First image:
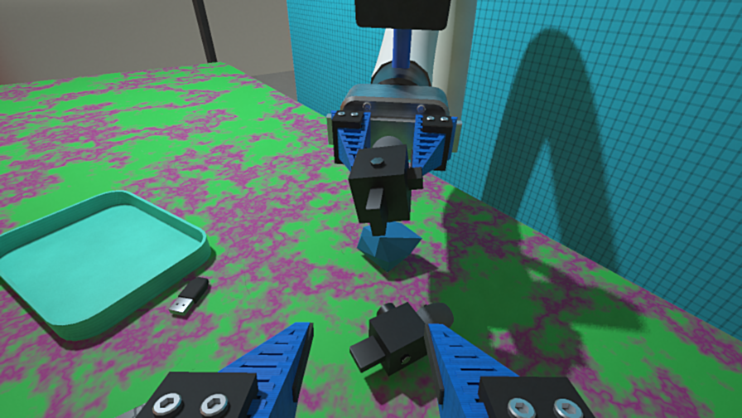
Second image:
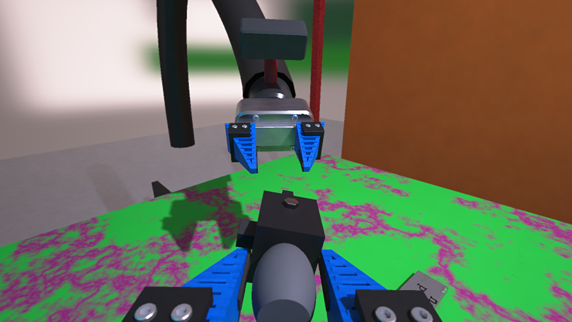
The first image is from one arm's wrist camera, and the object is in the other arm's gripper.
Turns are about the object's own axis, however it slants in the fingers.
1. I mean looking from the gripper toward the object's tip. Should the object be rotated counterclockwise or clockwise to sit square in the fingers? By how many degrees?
10° counterclockwise
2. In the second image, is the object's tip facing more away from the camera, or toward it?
away
